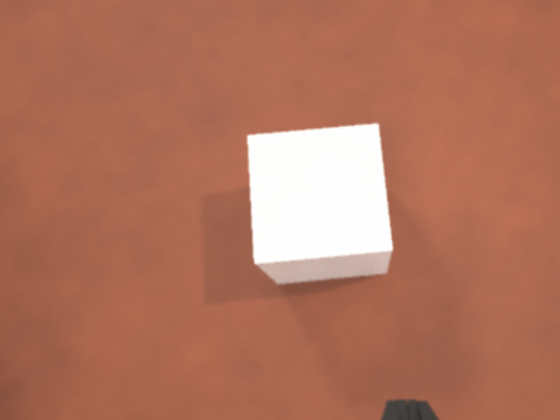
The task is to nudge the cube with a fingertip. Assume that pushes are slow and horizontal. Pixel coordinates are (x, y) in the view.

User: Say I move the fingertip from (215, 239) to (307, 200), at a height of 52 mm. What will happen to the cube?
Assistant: It slides along with almost no turn.
